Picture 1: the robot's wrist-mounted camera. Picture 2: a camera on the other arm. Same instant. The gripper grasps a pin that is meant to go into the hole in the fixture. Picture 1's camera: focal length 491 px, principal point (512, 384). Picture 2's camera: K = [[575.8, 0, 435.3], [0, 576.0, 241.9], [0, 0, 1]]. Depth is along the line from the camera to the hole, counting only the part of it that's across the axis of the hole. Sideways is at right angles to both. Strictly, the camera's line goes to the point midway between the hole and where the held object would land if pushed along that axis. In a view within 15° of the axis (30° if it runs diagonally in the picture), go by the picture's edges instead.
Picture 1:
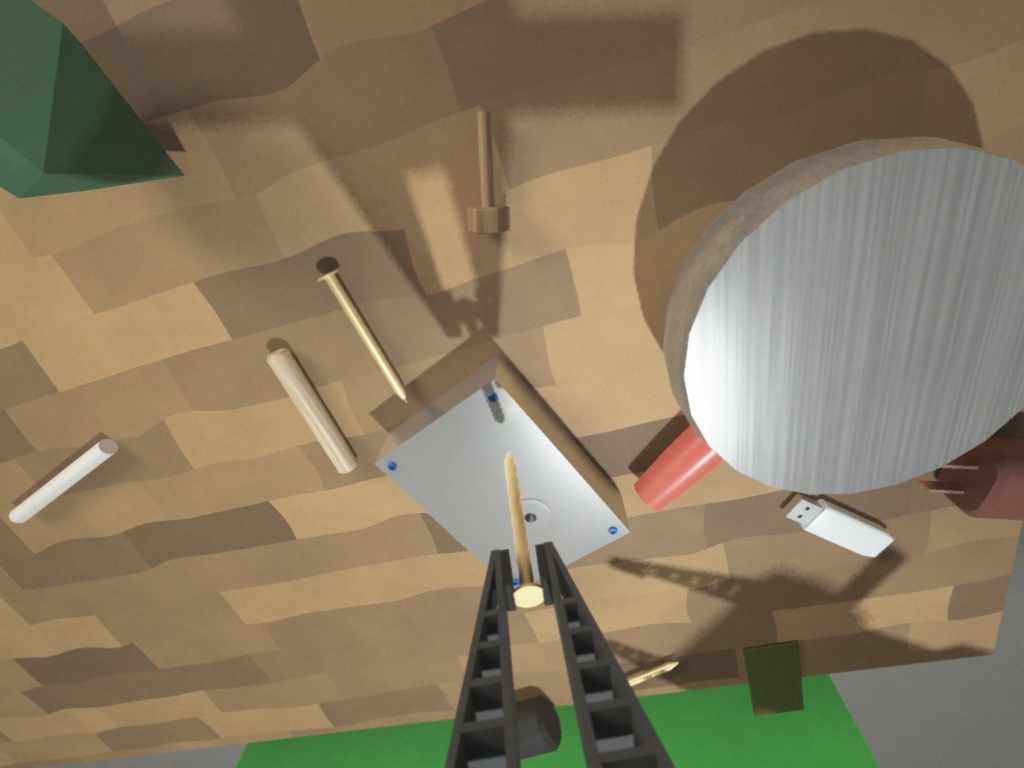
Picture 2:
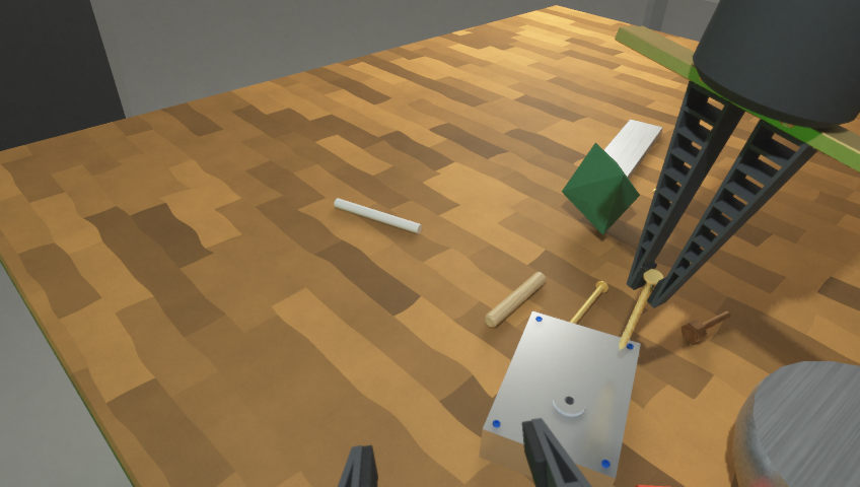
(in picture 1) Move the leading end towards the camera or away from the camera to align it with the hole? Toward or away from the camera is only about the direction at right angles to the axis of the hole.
Away
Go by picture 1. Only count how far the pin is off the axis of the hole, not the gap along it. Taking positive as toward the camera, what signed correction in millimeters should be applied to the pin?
-40.3 mm
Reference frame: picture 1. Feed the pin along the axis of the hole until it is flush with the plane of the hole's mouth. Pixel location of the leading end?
(509, 437)
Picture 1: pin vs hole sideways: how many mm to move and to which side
10.3 mm, right
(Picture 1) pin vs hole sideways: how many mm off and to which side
10.3 mm, left
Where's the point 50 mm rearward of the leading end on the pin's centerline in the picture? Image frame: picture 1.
(523, 561)
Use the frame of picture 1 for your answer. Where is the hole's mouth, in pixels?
(530, 517)
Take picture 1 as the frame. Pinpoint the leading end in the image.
(508, 452)
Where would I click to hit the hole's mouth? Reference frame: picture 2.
(569, 400)
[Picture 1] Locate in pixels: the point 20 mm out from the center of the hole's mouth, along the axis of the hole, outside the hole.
(529, 552)
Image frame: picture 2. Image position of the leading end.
(620, 349)
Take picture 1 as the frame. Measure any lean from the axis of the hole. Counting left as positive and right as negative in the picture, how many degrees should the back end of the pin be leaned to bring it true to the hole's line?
8°
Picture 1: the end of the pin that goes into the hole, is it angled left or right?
left
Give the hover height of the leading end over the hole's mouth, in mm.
9.8 mm
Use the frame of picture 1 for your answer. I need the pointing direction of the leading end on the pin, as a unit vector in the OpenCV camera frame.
[-0.10, -0.52, 0.85]
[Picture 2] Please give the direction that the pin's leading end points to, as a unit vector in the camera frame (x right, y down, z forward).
[-0.03, 0.70, 0.71]
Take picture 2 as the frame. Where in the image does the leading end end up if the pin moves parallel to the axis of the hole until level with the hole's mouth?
(616, 362)
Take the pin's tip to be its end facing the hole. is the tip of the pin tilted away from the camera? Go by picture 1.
no
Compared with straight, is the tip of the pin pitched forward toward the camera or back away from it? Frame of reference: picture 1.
The tip is pitched forward toward the camera.
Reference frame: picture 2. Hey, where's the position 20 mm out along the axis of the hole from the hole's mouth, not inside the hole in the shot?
(576, 374)
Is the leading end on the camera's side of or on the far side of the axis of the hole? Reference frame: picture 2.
Far side
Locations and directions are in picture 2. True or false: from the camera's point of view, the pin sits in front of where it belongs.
False
